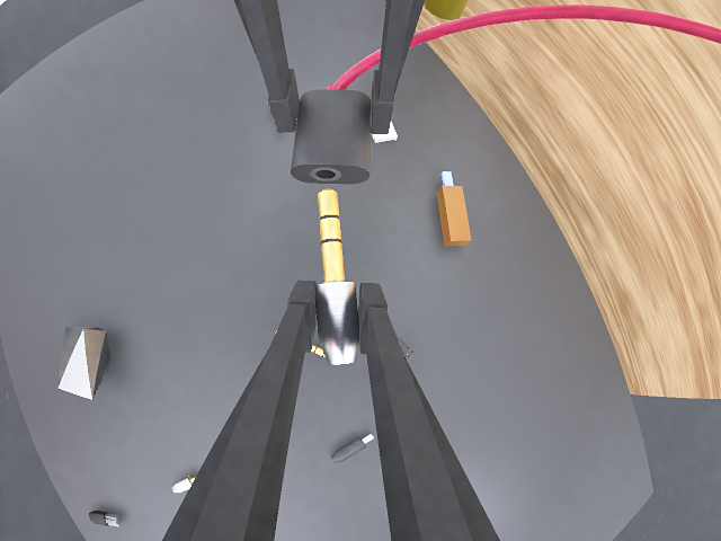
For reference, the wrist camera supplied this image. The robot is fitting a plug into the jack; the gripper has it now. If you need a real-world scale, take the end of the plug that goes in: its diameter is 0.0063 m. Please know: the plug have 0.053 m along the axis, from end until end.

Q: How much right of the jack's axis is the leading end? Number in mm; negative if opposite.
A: 0.9
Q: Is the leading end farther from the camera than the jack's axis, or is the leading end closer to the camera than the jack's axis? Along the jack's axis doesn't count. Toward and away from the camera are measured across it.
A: Closer
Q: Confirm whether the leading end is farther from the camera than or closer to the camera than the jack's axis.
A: Closer
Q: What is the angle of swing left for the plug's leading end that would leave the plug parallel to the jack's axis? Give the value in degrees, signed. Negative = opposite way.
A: -7
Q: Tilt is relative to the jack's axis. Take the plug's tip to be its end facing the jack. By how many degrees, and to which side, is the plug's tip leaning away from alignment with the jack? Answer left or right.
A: 7 degrees, left
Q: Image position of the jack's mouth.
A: (325, 174)
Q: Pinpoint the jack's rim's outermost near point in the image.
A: (325, 170)
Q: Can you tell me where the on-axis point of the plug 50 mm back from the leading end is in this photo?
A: (340, 351)
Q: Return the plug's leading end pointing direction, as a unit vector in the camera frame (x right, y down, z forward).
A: [-0.10, -0.98, 0.16]
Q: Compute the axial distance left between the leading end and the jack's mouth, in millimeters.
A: 8.0 mm
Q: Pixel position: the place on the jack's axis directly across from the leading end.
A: (324, 196)
